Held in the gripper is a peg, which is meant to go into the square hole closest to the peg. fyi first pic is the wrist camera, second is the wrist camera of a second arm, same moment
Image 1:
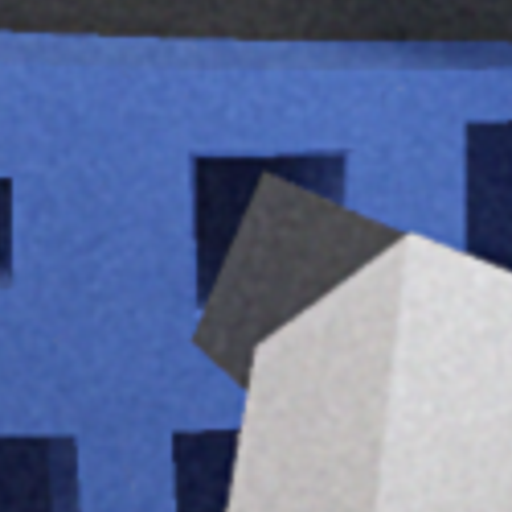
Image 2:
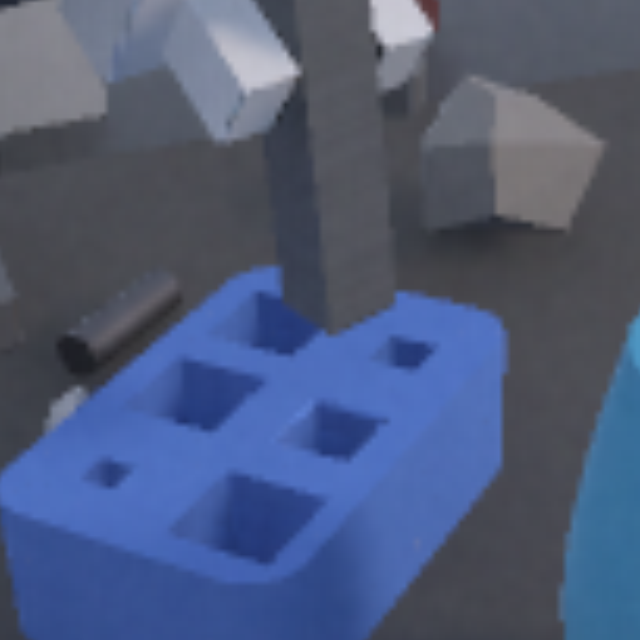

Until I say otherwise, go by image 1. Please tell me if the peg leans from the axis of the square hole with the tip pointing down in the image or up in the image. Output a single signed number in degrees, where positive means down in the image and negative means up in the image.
0

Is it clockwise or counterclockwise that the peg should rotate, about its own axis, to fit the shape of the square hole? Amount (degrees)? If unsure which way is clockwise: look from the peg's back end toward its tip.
Counterclockwise, 25°

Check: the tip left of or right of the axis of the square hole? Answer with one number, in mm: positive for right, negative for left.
-4.4

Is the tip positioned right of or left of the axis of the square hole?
Left

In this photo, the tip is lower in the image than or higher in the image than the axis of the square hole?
Higher

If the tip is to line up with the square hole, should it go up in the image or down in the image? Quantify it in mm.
Down, 1.1 mm
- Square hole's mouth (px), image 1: (273, 233)
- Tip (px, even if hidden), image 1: (303, 286)
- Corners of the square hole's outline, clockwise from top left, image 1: (196, 157), (348, 155), (349, 304), (198, 311)
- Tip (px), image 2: (339, 308)
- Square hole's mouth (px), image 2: (330, 429)
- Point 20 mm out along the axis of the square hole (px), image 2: (326, 346)
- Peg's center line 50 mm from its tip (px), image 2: (316, 85)
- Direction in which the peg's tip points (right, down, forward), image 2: [0.15, 0.80, 0.58]
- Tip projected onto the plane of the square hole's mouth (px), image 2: (345, 419)
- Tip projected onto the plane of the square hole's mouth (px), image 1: (233, 225)
